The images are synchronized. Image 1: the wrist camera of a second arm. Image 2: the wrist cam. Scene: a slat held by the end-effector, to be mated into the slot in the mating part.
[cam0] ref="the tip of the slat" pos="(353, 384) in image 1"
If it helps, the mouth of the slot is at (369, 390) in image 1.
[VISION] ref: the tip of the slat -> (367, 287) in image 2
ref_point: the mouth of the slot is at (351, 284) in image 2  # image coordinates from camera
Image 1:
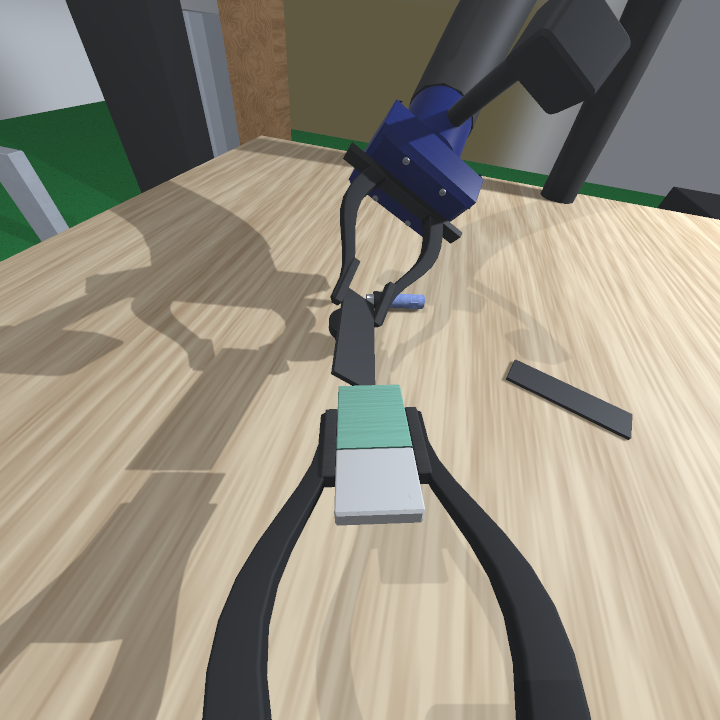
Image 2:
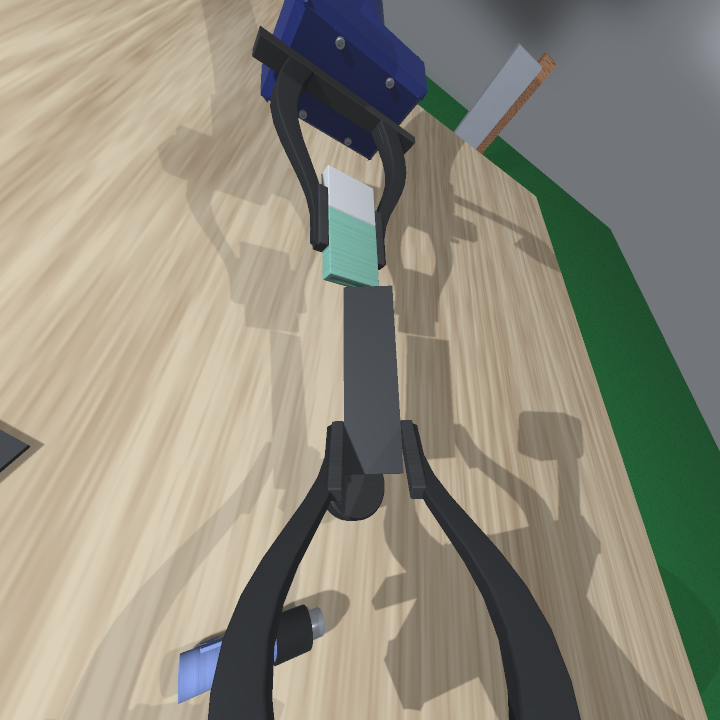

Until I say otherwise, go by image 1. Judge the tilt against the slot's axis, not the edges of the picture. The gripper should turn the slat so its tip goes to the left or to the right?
So the tip goes to the right.
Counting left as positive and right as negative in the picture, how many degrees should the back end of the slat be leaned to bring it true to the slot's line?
3°
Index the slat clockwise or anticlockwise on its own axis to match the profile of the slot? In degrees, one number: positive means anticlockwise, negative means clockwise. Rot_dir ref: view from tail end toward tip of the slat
-37
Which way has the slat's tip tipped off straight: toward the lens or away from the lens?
Away from the lens, by 3°.
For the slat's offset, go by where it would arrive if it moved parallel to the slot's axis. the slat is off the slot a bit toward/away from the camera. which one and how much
toward, 3.6 mm
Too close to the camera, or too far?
Too close.
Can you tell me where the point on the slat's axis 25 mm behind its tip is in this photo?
(355, 352)
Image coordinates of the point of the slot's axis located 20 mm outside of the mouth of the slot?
(367, 366)
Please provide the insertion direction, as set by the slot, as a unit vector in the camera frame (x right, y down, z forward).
[0.03, 0.60, -0.80]
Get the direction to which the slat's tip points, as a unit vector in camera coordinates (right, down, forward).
[-0.02, 0.63, -0.77]
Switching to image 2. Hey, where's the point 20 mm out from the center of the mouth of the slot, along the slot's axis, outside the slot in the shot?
(353, 320)
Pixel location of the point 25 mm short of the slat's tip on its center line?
(369, 332)
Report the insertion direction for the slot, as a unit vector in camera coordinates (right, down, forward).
[-0.04, -0.97, 0.24]
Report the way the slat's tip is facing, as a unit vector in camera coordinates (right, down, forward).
[-0.02, -0.95, 0.31]
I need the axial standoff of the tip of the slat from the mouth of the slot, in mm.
1.5
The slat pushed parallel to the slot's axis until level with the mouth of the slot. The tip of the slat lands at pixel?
(367, 285)
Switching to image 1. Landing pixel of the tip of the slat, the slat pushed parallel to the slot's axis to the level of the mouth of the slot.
(353, 386)
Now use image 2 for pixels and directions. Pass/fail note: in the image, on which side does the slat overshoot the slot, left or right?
Right
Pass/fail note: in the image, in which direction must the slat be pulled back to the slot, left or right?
Left
